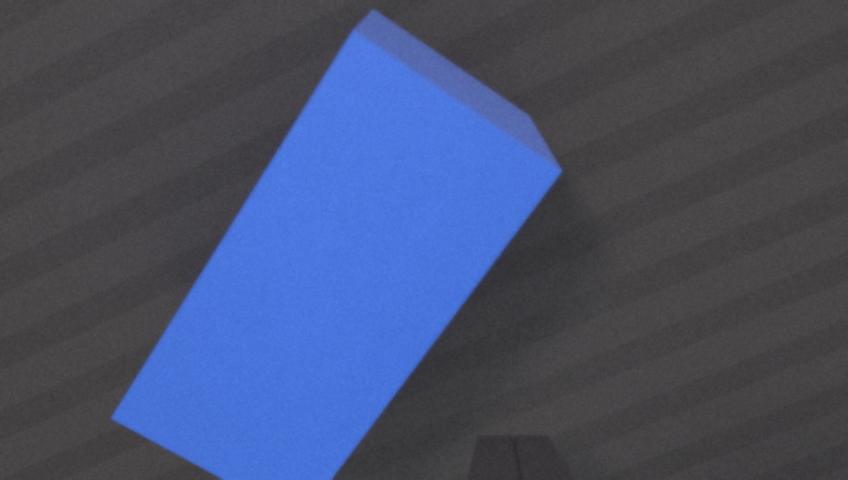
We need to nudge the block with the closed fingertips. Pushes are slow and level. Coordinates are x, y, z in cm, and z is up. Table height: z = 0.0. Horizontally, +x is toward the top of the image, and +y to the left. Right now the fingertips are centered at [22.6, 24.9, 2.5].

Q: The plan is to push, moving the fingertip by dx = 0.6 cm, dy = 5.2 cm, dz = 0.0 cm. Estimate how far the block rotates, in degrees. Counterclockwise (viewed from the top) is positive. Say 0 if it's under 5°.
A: -40

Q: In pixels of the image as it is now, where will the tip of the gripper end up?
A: [99, 415]

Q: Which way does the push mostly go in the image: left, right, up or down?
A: left

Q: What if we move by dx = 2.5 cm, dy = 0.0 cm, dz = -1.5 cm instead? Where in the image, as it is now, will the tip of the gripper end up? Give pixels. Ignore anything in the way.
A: [508, 236]
